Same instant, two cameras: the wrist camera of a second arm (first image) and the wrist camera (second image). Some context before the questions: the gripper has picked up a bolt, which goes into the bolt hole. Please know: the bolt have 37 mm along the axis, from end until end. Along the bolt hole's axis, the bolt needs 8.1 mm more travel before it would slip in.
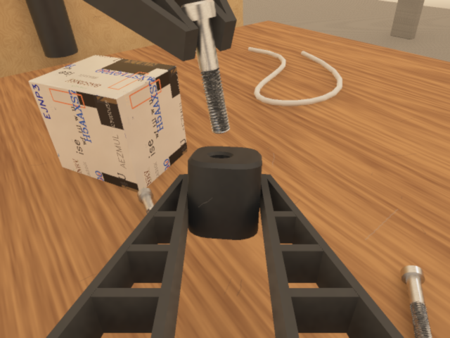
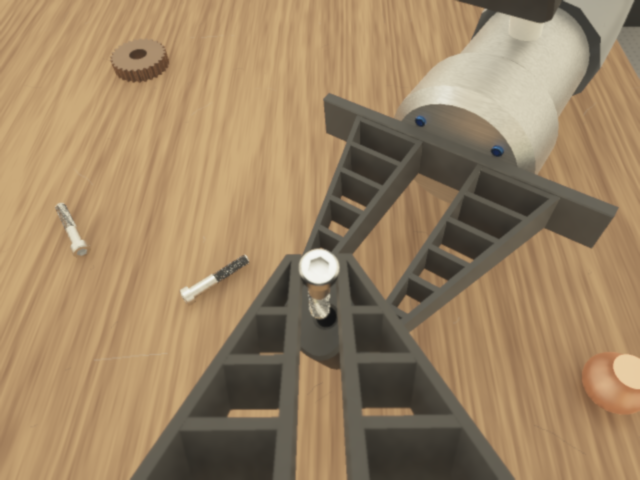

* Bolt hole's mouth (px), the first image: [220, 154]
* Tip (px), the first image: [221, 130]
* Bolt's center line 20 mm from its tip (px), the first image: [209, 67]
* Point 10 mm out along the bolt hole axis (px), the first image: [221, 124]
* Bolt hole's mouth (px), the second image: [325, 316]
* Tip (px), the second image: [319, 309]
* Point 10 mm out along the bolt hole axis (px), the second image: [317, 308]
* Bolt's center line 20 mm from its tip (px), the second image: [319, 289]
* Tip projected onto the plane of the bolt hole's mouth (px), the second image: [325, 315]
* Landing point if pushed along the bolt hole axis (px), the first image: [220, 155]
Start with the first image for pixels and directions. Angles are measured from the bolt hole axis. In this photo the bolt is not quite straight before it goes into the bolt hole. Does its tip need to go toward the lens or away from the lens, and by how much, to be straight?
Toward the lens, 9°
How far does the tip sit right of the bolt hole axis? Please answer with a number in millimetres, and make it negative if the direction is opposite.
0.1
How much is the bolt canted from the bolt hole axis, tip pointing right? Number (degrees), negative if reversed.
11
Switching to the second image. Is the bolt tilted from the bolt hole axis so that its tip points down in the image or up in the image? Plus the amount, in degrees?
1° down
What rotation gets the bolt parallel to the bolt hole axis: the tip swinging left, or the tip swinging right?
Right
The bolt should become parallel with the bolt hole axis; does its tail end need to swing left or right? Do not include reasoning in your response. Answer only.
Left
